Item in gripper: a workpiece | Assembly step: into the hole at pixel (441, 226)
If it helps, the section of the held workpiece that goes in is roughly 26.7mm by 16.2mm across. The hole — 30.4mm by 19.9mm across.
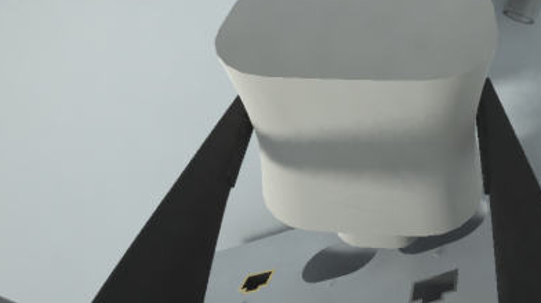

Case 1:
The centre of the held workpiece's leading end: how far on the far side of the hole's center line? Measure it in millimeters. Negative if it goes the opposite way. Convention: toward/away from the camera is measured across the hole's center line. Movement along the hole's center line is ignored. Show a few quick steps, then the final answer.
Leading end at (379, 227), hole at (441, 226)
Gap along the axis ≈ 6.9 mm
Pushed straight in, it lands at (390, 242)
Its miss has a component of 13.7 px away from the camera
Scale that way ≈ 1.64 px/mm
Offset = 13.7 / 1.64 = 8.4 mm
=> +8.4
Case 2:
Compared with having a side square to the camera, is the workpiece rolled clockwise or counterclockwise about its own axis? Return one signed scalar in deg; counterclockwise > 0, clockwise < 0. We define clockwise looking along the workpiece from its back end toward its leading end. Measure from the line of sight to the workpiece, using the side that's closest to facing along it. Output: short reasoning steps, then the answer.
Across its leading end, its midline runs from (338, 224) to (420, 228)
Square to the camera, that would run from (338, 231) to (419, 222)
So it's rolled about 11° clockwise
=> -11
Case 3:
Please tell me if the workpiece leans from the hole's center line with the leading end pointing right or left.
Left
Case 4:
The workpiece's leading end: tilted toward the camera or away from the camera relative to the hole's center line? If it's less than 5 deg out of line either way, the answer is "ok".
Away
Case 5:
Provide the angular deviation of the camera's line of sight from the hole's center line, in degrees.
58
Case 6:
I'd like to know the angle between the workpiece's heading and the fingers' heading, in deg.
90
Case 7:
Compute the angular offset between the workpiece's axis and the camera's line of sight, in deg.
34
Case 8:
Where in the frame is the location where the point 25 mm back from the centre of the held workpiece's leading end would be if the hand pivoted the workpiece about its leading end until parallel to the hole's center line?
(335, 164)
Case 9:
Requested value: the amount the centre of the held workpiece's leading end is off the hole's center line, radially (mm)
17.8
